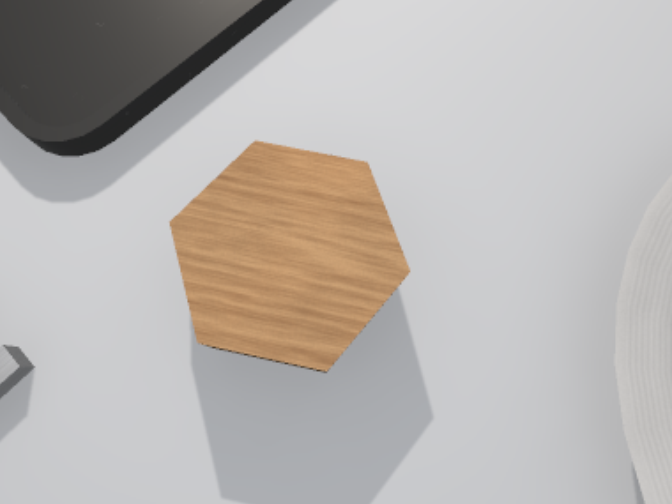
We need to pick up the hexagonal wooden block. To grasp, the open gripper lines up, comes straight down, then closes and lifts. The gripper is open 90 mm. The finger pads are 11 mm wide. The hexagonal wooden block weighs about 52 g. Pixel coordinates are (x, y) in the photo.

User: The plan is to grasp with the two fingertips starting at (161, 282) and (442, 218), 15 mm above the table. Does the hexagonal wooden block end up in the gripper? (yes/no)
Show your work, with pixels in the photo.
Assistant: Way in: clear.
The fingers overlap it by 10 mm from their tips.
Width at the pads: 64 mm
Once gripped, the pads press on it about 5° from head-on.
Weight: about 52 g
Center of mass: (290, 256), 1 mm horizontally from the middle of where it's gripped
The pads can hold that.
Answer: yes
